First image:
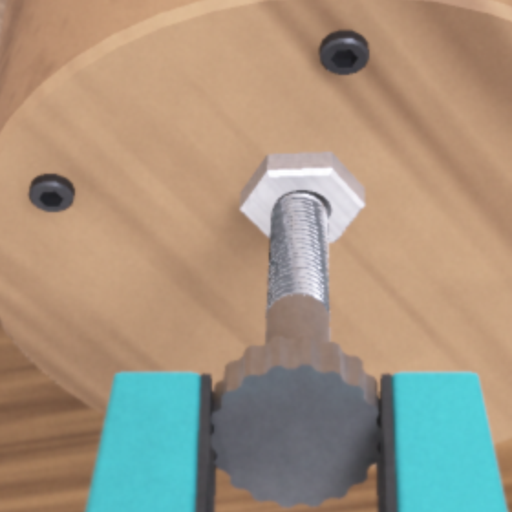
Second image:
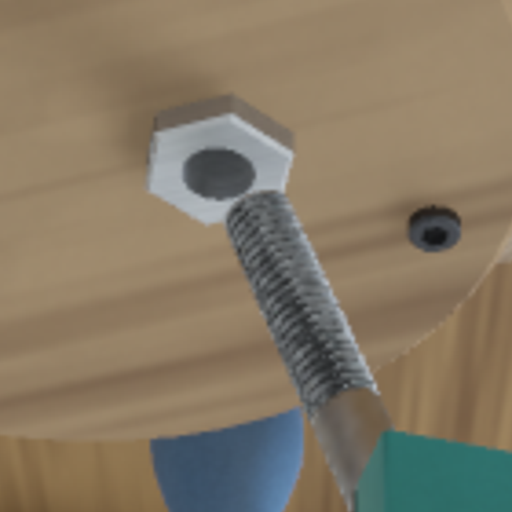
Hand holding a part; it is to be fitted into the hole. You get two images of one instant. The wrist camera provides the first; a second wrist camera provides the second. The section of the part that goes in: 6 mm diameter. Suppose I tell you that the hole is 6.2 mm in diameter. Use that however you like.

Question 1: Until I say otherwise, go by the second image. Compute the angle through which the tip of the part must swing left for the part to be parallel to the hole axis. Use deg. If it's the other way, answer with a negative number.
-20.5
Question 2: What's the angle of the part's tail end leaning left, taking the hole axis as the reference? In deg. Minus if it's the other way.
-20.5
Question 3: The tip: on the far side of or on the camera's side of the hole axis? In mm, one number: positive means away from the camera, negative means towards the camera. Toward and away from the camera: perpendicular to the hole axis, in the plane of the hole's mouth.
0
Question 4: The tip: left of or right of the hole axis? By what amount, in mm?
3 mm right
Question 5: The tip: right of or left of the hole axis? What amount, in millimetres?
3 mm right
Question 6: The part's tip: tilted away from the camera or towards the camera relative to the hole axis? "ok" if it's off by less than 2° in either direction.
Towards
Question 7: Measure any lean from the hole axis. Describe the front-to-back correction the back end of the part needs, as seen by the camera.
Leaning toward the camera
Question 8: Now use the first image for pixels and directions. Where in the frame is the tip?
(299, 217)
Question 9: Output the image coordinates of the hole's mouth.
(302, 210)
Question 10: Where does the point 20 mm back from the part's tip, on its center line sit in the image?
(297, 317)
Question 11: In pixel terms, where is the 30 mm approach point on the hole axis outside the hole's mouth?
(302, 446)
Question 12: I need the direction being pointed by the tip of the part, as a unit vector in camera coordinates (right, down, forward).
[0.01, -0.52, 0.85]
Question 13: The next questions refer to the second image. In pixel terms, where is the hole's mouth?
(218, 174)
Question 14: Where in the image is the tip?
(256, 212)
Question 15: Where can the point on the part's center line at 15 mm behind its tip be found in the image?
(320, 354)
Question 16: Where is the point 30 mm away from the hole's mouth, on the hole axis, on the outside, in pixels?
(208, 467)
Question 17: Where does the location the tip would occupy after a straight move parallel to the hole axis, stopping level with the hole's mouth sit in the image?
(256, 178)
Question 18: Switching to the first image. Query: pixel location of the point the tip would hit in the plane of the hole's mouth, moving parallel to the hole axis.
(299, 189)
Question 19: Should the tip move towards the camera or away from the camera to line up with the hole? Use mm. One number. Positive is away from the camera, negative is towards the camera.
+3
